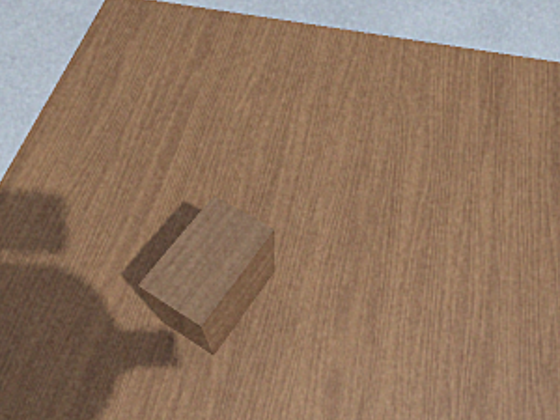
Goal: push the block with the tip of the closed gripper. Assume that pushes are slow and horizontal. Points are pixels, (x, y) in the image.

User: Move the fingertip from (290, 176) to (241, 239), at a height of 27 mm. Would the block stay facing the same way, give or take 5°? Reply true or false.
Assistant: true
